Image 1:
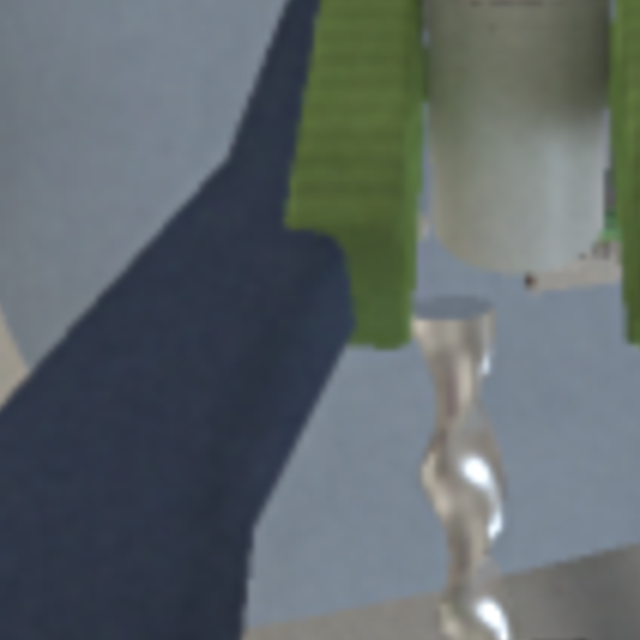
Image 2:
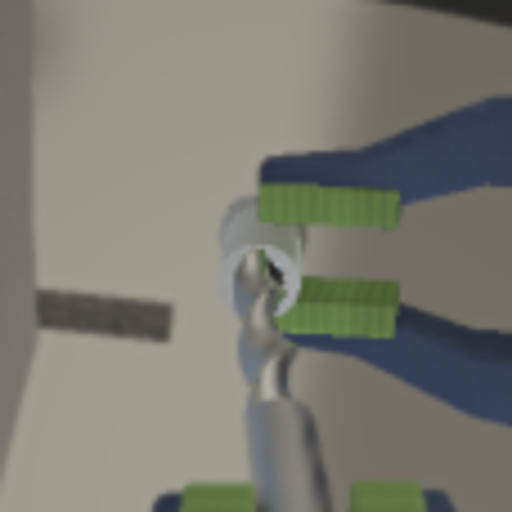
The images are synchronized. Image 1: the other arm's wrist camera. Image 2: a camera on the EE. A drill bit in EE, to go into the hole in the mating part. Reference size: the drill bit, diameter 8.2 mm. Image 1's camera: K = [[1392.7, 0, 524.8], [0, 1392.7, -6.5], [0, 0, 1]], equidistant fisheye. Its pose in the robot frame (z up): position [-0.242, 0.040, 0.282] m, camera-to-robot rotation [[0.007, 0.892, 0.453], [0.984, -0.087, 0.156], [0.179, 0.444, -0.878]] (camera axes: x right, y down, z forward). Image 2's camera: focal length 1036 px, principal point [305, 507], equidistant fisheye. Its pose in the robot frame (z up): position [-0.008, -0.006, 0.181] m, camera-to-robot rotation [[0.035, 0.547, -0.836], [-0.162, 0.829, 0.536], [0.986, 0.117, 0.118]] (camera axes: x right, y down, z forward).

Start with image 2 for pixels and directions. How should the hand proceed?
Tilt the drill bit's back end 5.1° left, pivoting on its leading end. Move the drill bit 0.6 mm right and 6.1 mm to the far side. Then push it straight in.
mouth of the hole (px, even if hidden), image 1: [518, 219]
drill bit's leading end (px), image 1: [448, 308]
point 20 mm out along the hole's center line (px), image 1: [519, 390]
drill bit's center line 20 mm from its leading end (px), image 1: [460, 474]
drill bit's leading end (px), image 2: [256, 268]
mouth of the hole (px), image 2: [258, 283]
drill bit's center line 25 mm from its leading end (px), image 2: [266, 332]
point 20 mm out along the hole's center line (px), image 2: [254, 328]
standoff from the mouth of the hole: 9.7 mm
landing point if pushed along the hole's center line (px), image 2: [258, 249]
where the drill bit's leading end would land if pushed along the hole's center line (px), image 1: [444, 220]
